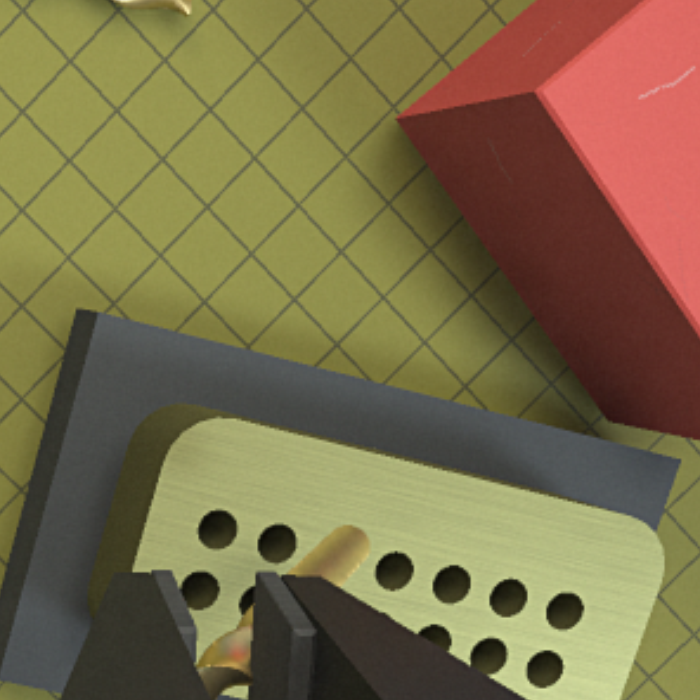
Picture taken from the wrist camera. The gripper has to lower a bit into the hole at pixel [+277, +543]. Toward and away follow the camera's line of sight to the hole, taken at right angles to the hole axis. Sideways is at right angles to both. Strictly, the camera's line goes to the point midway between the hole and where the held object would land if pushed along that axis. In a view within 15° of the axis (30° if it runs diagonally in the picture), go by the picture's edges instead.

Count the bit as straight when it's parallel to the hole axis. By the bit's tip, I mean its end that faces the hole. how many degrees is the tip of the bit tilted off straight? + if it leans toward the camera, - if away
-32°

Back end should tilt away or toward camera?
away

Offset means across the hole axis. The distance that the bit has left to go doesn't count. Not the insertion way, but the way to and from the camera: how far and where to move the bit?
0.9 mm closer to the camera

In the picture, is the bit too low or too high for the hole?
It's too high in the picture.

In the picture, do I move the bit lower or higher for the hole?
Move it lower in the picture.

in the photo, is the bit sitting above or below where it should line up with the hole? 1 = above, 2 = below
1

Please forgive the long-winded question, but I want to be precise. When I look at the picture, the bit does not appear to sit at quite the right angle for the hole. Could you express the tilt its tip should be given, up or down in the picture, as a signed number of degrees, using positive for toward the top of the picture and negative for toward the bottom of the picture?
-18°

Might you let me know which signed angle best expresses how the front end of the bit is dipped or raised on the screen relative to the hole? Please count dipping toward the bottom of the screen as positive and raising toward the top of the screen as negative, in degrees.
-18°
